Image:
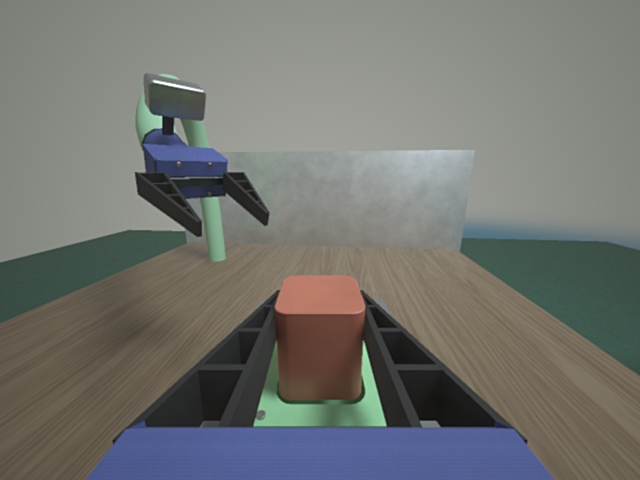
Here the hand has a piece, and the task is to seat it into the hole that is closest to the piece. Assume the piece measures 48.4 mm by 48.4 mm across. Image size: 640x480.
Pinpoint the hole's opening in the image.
[320, 368]
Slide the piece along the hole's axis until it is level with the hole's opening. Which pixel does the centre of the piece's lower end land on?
[320, 368]
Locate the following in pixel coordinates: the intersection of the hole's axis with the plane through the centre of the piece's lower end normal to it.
[320, 368]
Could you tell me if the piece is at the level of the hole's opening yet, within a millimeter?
Yes
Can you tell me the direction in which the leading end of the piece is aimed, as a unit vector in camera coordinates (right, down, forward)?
[0.00, 0.97, 0.26]
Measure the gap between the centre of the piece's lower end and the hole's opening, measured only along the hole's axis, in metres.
0.0002
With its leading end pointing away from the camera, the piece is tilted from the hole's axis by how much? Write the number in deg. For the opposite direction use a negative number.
0.0
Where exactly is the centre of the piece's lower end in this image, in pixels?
[320, 368]
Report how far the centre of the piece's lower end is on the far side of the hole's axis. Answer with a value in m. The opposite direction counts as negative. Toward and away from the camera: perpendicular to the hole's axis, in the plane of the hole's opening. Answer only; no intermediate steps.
0.0000
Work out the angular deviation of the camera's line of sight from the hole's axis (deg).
47.8
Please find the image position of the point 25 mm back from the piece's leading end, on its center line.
[320, 335]
